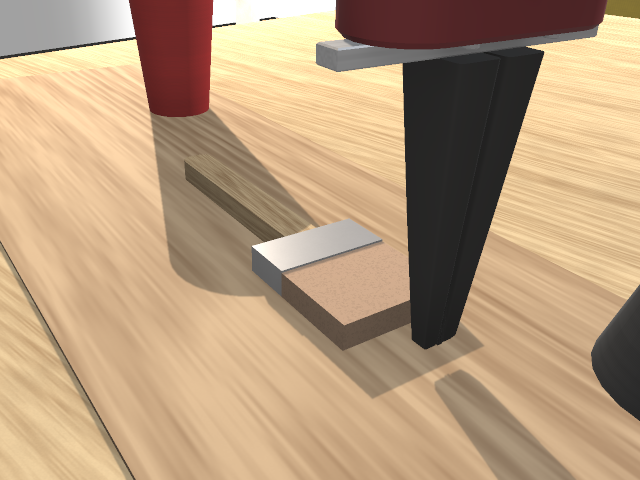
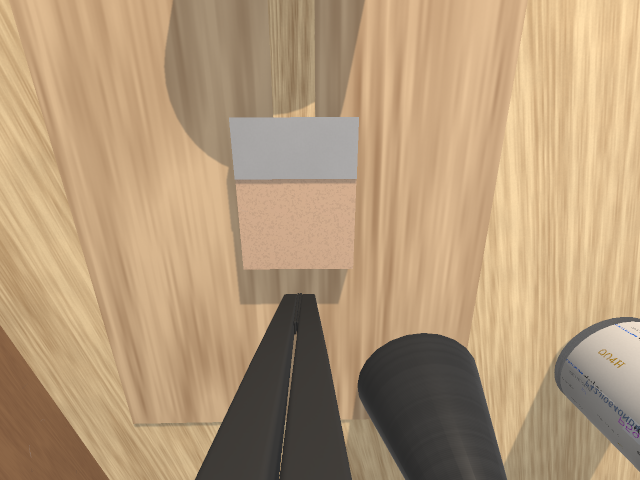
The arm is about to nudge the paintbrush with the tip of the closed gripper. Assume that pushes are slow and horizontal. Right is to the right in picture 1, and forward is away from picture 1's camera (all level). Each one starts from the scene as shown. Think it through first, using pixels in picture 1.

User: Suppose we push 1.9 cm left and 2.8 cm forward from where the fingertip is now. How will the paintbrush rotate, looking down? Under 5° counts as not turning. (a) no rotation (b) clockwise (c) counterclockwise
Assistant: Center of mass: (301, 243)
Path: (433, 340) to (377, 298)
The line of the push goes through the center of mass.
That leaves almost no lever to turn it.
Answer: a

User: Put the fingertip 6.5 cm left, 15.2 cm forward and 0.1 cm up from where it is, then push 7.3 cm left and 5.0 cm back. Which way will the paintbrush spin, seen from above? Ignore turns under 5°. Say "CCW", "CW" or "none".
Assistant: Center of mass: (301, 243)
Path: (281, 179) to (136, 213)
Looking along the push, its line passes 7.0 cm right of the center of mass.
Pushing on the right turns it counterclockwise.
Answer: CCW

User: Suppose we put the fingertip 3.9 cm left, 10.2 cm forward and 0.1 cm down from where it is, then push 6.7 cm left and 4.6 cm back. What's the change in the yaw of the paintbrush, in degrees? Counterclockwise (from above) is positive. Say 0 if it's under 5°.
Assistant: Center of mass: (301, 243)
Path: (327, 220) to (180, 261)
Looking along the push, its line passes 1.4 cm right of the center of mass.
Pushing on the right turns it counterclockwise.
Answer: 46

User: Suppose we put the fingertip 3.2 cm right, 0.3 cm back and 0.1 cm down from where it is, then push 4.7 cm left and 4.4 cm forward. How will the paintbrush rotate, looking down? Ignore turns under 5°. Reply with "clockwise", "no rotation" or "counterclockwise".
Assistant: Center of mass: (301, 243)
Path: (517, 349) to (382, 283)
Looking along the push, its line passes 0.1 cm left of the center of mass.
That leaves almost no lever to turn it.
Answer: no rotation

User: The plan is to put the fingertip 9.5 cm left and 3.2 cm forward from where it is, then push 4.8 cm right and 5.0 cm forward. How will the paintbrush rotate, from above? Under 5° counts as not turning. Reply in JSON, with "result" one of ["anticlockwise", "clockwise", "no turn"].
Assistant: Center of mass: (301, 243)
Path: (195, 288) to (311, 236)
Looking along the push, its line passes 0.1 cm left of the center of mass.
That leaves almost no lever to turn it.
Answer: {"result": "no turn"}
